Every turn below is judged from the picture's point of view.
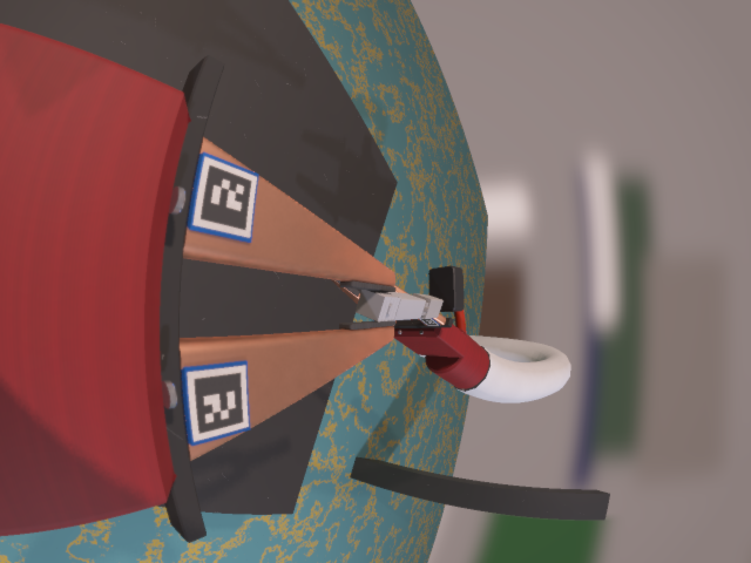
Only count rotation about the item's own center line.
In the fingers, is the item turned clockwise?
Yes
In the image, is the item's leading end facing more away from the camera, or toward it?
Away
